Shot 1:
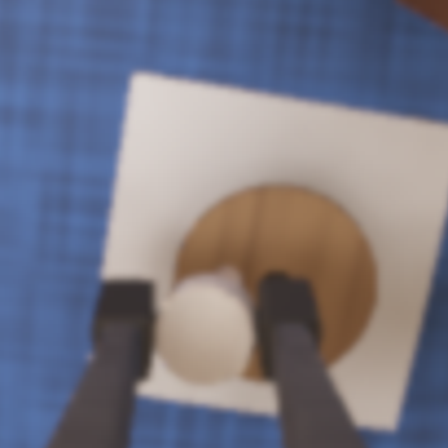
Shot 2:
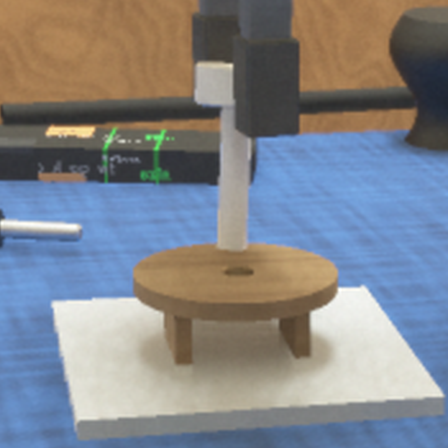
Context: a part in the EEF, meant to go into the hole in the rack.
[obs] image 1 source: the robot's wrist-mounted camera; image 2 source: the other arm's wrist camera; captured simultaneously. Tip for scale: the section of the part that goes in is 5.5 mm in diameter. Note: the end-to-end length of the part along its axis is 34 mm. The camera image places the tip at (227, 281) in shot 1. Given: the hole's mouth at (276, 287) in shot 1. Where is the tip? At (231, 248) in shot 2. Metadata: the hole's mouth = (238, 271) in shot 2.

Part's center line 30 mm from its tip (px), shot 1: (206, 330)
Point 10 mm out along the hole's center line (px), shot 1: (279, 307)
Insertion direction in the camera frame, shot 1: [0.00, -0.16, 0.99]
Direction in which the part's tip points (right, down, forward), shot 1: [0.12, -0.06, 0.99]
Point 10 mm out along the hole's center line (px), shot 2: (237, 218)
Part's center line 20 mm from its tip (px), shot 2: (235, 140)
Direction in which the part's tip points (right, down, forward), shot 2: [-0.08, 0.97, 0.24]
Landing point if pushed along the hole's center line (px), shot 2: (231, 256)
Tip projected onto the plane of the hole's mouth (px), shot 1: (226, 278)
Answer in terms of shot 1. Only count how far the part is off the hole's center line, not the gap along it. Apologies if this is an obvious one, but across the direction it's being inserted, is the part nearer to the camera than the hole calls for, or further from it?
nearer
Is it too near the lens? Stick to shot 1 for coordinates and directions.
Yes
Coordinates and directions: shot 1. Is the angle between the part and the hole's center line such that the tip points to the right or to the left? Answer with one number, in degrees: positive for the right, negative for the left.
6
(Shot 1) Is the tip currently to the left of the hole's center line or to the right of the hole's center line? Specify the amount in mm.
Left, 9 mm
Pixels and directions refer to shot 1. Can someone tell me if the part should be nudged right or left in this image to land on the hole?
It should be nudged right.
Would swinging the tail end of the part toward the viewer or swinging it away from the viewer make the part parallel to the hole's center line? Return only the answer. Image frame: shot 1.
Away
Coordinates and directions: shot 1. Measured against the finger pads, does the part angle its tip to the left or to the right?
Right
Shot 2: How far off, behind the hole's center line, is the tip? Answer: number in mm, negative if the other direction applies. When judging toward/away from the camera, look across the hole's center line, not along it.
9
